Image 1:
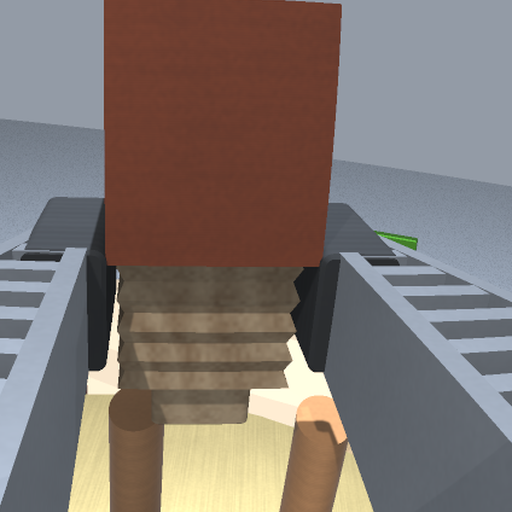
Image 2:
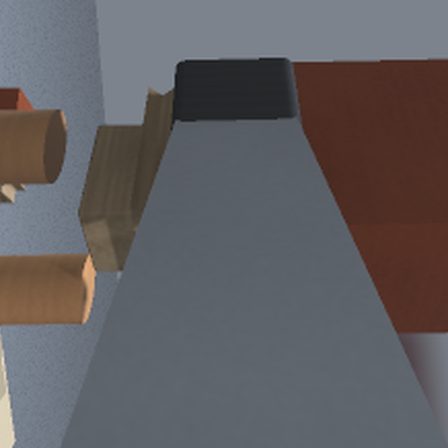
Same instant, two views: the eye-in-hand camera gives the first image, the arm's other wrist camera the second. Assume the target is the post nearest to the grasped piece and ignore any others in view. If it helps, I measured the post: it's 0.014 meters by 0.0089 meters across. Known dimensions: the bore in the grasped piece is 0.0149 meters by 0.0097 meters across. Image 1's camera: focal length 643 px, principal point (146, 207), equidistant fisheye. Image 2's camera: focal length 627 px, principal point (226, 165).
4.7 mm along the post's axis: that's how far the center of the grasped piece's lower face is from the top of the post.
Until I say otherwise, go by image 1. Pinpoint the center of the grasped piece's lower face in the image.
(196, 388)
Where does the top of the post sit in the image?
(137, 405)
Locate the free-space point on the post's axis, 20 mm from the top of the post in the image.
(138, 292)
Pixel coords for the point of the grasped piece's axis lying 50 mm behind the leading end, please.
(209, 54)
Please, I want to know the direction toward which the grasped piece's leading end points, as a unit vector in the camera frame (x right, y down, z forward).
[-0.01, 0.95, 0.31]
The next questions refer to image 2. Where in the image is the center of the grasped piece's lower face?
(96, 196)
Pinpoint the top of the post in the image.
(55, 145)
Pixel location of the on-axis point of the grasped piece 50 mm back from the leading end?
(425, 191)
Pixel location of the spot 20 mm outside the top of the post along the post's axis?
(193, 142)
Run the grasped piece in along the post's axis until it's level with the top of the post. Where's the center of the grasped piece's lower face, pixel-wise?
(66, 197)
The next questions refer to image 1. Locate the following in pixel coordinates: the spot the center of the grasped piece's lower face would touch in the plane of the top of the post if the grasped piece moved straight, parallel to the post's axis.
(194, 413)
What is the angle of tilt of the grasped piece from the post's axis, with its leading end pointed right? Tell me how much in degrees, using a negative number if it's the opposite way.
0
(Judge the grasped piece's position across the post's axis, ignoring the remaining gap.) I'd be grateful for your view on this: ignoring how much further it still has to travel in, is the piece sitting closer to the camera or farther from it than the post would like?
closer
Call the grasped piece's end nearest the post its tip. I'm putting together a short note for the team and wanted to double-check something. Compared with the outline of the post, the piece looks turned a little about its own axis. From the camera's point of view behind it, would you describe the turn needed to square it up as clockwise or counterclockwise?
Clockwise
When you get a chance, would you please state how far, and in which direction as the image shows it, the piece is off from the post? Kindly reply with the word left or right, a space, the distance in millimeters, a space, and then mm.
right 9.1 mm
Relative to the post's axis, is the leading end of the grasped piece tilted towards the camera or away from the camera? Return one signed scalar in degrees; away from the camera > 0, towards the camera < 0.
+1
